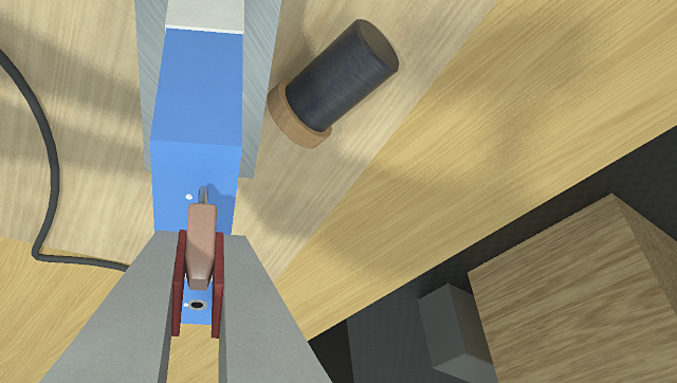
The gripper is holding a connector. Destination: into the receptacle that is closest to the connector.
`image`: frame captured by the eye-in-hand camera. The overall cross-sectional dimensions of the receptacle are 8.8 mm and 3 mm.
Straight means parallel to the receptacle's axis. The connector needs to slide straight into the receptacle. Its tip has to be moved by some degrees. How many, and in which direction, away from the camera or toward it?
10 degrees, away from the camera.
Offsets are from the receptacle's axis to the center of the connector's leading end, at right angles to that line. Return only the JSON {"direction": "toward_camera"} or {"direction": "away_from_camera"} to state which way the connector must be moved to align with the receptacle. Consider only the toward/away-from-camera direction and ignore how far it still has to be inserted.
{"direction": "away_from_camera"}
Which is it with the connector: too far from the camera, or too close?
Too close to the camera, 5 mm.
